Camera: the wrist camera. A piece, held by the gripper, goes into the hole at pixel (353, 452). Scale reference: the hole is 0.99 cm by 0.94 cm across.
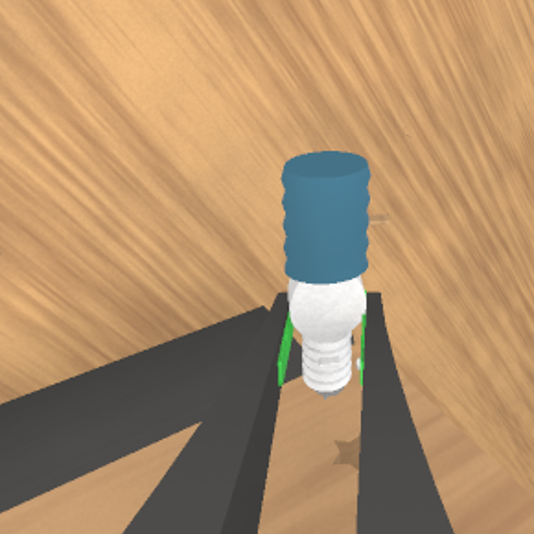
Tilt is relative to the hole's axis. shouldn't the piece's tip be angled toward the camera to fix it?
yes
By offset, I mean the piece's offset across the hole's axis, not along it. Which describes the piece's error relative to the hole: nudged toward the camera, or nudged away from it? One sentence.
It's nudged away from the camera.
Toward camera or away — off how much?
8.8 mm away from the camera.
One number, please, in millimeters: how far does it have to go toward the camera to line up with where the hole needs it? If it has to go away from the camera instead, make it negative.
+8.8 mm
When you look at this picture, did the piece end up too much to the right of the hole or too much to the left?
left
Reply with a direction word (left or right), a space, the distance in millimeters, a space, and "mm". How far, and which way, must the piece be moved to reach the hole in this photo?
right 5.6 mm
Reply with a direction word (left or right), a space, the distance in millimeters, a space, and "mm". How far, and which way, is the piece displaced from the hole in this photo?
left 5.6 mm
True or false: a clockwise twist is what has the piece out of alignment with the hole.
True
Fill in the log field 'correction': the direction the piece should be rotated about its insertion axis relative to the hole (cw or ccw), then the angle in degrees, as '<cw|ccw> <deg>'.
ccw 26
